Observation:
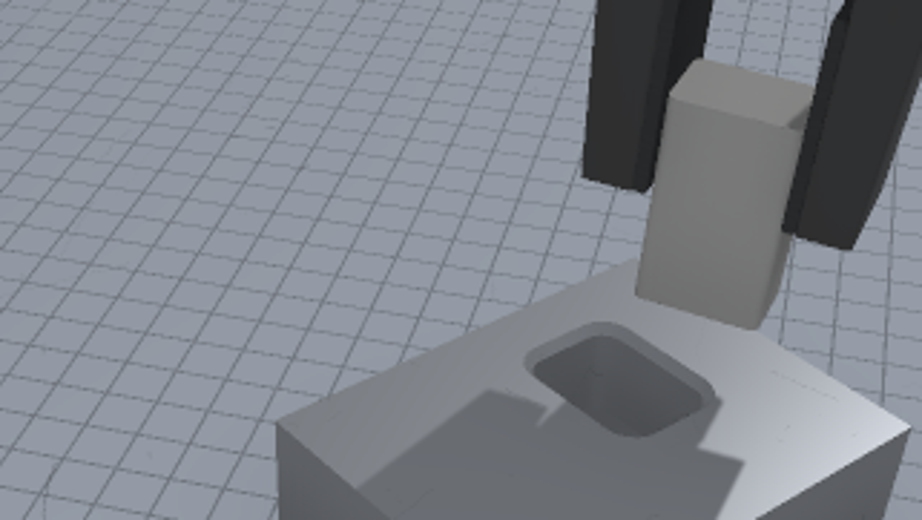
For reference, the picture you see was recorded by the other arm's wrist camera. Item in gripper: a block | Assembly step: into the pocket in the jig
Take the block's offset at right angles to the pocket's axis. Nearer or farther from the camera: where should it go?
nearer

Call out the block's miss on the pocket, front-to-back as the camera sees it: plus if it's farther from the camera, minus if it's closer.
+7 mm

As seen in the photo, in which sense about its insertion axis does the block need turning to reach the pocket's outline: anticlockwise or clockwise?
clockwise

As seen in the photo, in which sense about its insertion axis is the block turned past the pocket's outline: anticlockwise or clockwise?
anticlockwise

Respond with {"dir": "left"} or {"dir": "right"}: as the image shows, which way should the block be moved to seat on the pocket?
{"dir": "left"}
